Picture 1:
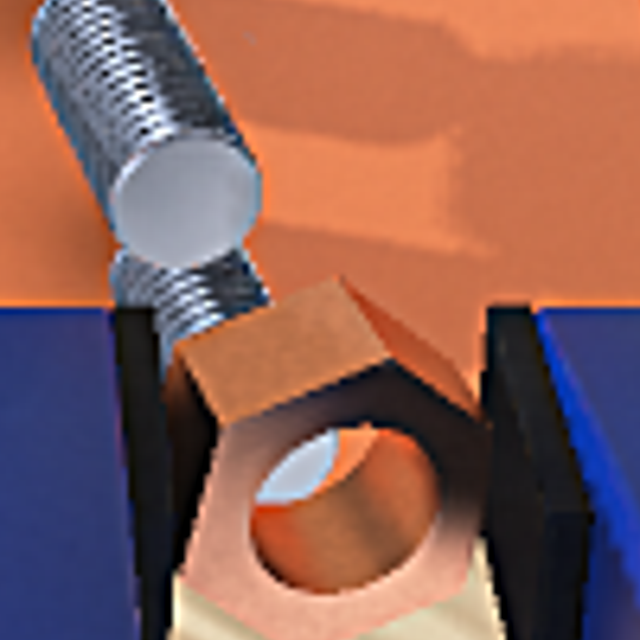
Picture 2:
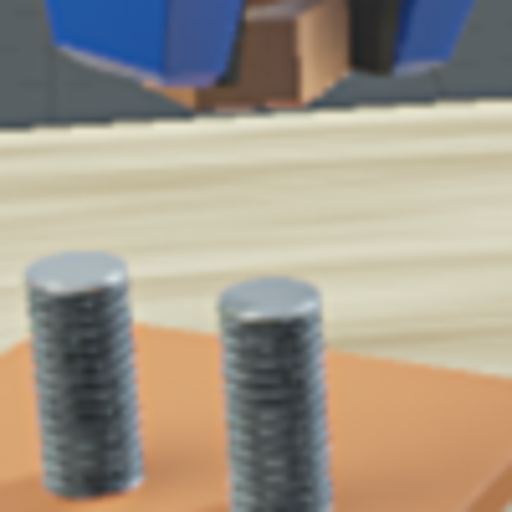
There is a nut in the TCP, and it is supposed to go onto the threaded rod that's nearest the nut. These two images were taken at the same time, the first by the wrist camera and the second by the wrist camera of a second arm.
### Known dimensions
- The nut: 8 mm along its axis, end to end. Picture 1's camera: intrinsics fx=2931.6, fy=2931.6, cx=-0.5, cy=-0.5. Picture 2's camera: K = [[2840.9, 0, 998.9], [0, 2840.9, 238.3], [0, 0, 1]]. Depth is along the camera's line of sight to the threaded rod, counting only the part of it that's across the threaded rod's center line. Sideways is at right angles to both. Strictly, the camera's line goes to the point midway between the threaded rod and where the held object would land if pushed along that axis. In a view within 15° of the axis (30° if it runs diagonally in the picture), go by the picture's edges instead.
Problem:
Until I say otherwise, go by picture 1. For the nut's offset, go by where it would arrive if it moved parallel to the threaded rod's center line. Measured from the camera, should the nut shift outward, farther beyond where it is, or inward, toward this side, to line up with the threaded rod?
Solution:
Inward
